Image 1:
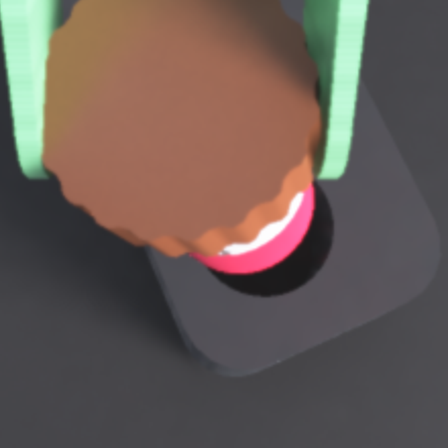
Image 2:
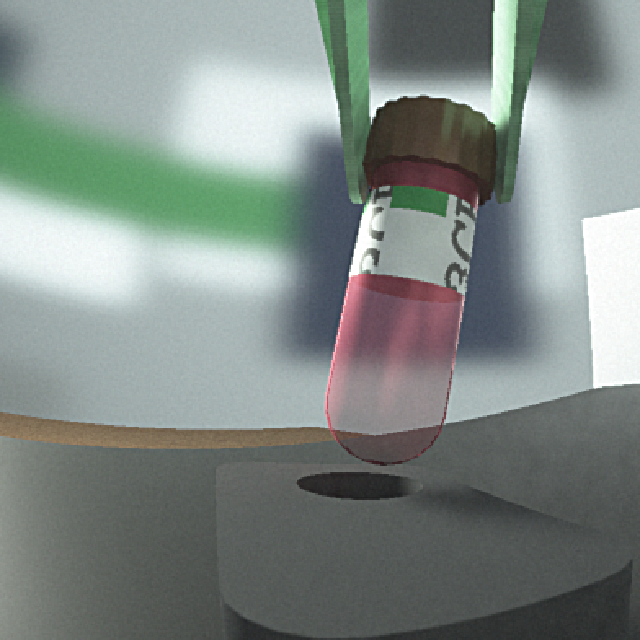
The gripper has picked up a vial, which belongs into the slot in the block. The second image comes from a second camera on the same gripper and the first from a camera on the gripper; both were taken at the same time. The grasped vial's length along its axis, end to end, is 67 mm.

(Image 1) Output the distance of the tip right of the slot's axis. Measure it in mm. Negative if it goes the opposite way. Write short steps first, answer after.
Tip at (245, 209), slot at (263, 225)
Gap along the axis ≈ 4.8 mm
Pushed straight in, it lands at (244, 215)
Its miss has a component of 18.9 px left
Scale that way ≈ 6.2 px/mm
Offset = 18.9 / 6.2 = 3.0 mm
Answer: -3.0
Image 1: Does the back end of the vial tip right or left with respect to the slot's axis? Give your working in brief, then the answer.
Tip at (245, 209)
50 mm back along its center line: (199, 137)
If it were straight, that would be at (273, 120)
The difference has a component of 73.6 px left
At about 9.16 px/mm, that's 73.6 / 9.16 = 8.0 mm
Its back end leans asin(8.0 / 50) = 9° that way, so its tip points right
Answer: Left
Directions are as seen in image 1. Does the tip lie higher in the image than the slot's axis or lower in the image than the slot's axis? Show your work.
Tip at (245, 209), slot at (263, 225)
Gap along the axis ≈ 4.8 mm
Pushed straight in, it lands at (244, 215)
Its miss has a component of 9.8 px up in the image
Scale that way ≈ 6.16 px/mm
Offset = 9.8 / 6.16 = 1.6 mm
Answer: Higher
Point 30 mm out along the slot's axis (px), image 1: (280, 184)
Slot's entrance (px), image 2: (359, 484)
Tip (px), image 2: (375, 462)
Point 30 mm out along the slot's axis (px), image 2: (361, 328)
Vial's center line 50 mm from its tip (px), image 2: (421, 206)
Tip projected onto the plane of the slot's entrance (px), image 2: (375, 487)
